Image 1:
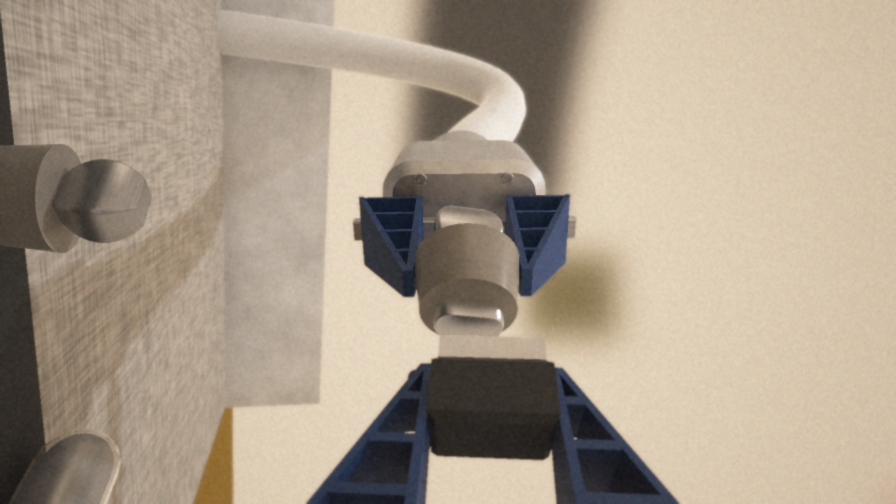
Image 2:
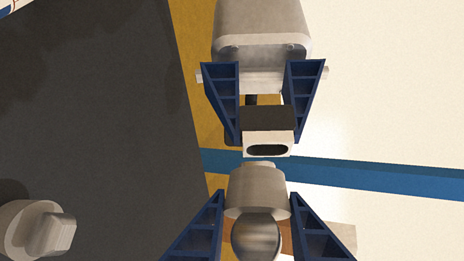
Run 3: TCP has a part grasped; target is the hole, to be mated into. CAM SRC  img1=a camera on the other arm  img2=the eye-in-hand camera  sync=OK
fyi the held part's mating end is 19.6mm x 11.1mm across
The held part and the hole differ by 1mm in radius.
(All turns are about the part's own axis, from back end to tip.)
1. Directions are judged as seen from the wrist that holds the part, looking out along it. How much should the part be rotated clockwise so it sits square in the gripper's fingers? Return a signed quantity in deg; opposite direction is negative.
10
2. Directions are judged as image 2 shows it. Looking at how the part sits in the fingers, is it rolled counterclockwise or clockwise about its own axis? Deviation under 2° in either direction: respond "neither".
counterclockwise
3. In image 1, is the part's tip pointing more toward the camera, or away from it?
toward
